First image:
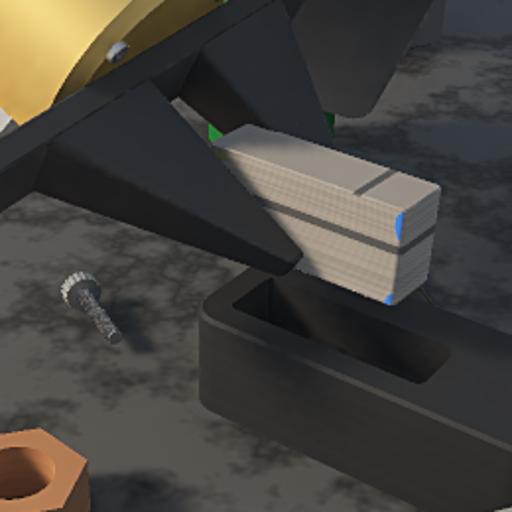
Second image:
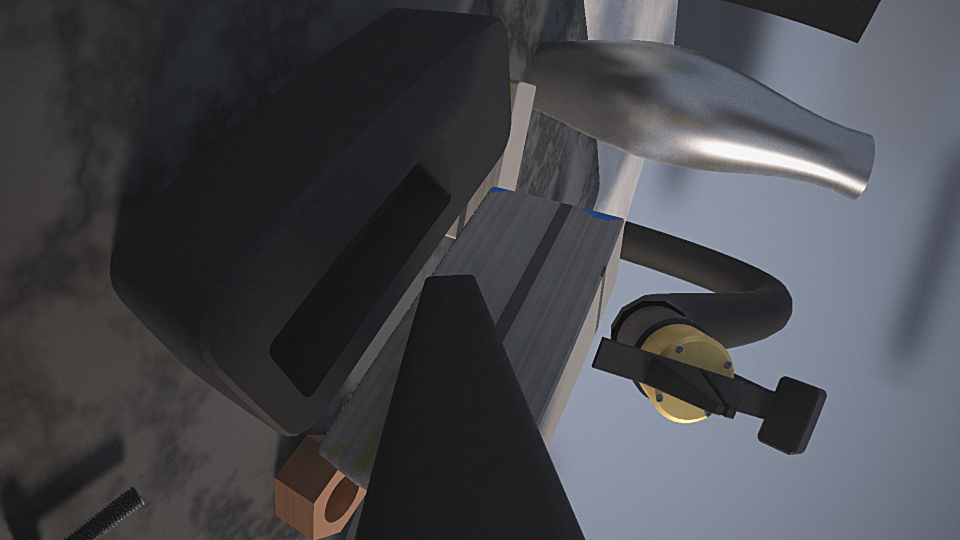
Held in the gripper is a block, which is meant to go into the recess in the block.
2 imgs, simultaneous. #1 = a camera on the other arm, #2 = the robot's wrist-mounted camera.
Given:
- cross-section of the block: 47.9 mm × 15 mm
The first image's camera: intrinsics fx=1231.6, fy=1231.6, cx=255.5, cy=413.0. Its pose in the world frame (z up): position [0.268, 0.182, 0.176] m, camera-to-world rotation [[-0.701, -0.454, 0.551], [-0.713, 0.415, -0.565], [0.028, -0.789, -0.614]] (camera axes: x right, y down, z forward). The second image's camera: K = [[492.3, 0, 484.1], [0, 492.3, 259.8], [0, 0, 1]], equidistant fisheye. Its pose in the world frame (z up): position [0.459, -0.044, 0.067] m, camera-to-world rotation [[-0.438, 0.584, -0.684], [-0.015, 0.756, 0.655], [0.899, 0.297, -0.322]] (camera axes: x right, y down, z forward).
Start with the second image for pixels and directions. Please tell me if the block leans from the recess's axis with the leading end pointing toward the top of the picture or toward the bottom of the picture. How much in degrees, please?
1 deg down
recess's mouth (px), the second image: (377, 258)

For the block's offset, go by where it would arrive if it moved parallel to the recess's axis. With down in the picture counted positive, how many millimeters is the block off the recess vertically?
7.0 mm
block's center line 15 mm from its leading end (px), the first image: (320, 193)
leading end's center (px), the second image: (427, 326)

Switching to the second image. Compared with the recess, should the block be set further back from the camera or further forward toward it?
Further back

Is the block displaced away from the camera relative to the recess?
No

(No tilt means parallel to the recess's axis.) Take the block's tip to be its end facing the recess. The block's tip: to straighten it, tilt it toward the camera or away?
Toward, by 2°.
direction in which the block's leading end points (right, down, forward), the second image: [-0.89, -0.27, 0.36]
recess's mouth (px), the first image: (341, 327)
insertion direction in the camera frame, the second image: [-0.90, -0.30, 0.32]
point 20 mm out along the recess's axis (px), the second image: (486, 297)
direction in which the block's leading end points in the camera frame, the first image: [-0.06, 0.81, 0.58]
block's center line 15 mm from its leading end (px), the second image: (523, 361)
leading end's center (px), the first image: (314, 256)
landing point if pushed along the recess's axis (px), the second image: (347, 293)
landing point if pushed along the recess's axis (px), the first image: (310, 313)
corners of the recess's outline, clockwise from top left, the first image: (228, 306), (270, 276), (458, 350), (421, 386)

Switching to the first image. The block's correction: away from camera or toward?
Toward the camera.

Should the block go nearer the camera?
Yes

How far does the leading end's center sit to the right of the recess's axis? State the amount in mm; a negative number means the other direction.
-6.9
